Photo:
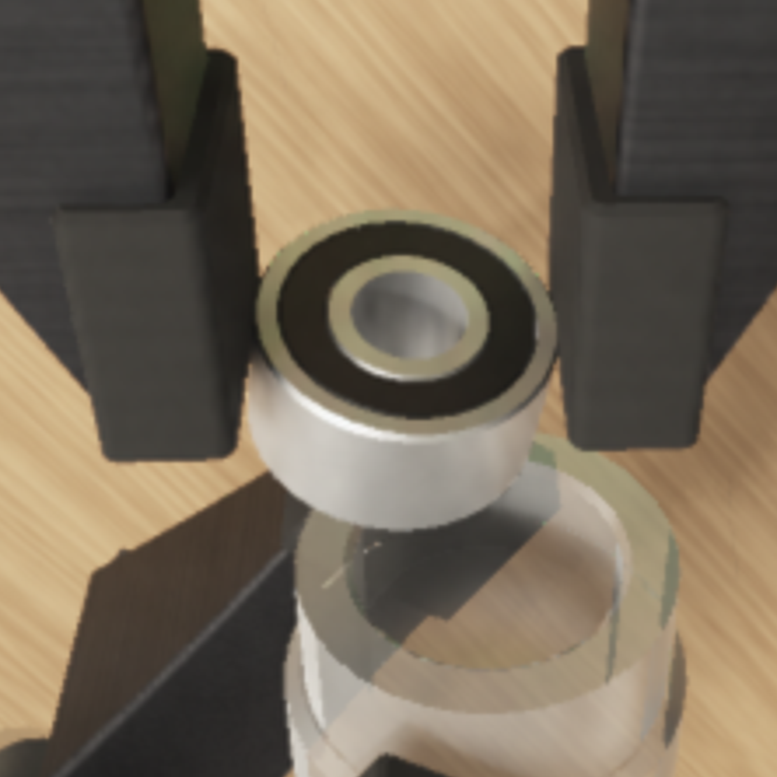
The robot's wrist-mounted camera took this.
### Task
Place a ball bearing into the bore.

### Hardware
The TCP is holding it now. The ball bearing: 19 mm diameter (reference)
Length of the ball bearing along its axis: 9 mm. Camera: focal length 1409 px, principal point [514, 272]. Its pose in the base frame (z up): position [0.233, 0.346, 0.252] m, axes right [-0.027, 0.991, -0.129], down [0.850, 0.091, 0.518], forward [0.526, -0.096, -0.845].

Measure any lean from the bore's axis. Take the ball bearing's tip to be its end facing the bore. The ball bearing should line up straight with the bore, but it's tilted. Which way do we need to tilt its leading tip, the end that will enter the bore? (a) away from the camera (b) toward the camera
b

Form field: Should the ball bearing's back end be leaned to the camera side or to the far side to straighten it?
The back end should be leaned 12° to the far side.

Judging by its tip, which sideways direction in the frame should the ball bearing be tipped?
Right

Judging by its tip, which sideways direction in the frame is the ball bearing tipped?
Left

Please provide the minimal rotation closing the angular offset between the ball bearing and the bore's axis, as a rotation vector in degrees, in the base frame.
[1, -10, 10]

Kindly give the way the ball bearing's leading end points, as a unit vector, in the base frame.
[0.96, -0.17, -0.23]

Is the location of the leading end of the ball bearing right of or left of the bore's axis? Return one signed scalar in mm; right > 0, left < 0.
-6.3

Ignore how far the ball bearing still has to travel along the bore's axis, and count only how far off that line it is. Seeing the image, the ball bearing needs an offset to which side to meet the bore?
The right

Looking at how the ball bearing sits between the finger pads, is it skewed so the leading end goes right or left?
left

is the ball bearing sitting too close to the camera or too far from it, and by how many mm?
too far from the camera, 0.7 mm
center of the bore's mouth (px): [488, 554]
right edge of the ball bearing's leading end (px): [534, 416]
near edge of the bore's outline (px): [493, 663]
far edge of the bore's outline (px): [483, 461]
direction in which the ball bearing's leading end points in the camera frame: [-0.16, 0.68, 0.71]
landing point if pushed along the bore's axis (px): [399, 549]
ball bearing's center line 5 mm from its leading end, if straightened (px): [391, 347]
